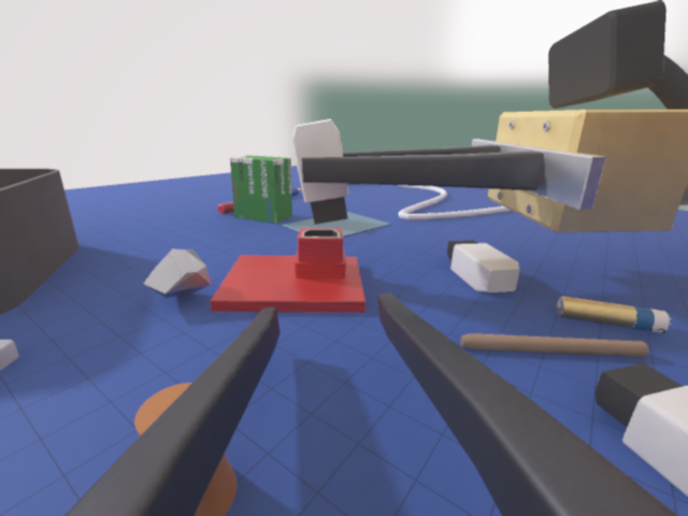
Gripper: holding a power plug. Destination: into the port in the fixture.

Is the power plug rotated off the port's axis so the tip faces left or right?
right

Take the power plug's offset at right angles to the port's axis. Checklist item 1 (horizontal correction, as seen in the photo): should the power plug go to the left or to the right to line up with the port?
Left

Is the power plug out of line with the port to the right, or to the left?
right
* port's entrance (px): (320, 233)
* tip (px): (331, 218)
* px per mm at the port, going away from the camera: 0.5
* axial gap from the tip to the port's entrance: 9 mm
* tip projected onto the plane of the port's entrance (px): (331, 233)
